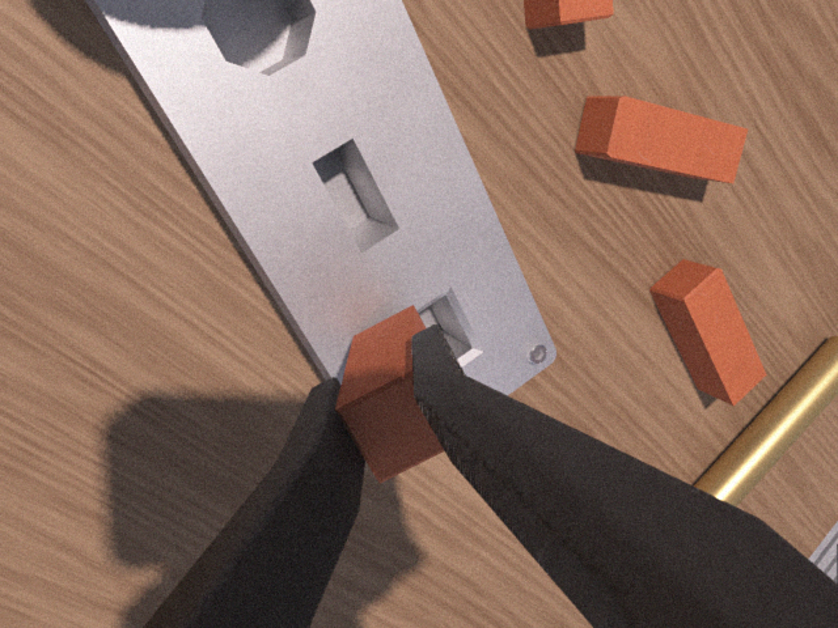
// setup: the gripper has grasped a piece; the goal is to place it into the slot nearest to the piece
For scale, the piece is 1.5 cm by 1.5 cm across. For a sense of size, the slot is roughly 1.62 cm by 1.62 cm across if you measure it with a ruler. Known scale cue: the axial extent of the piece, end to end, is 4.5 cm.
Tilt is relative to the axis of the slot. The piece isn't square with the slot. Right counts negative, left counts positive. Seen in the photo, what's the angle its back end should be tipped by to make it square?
-23°

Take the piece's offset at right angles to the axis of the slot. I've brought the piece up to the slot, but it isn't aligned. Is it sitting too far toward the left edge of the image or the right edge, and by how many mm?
The left edge, 10.5 mm

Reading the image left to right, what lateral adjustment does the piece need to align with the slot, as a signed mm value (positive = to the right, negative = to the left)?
+10.5 mm
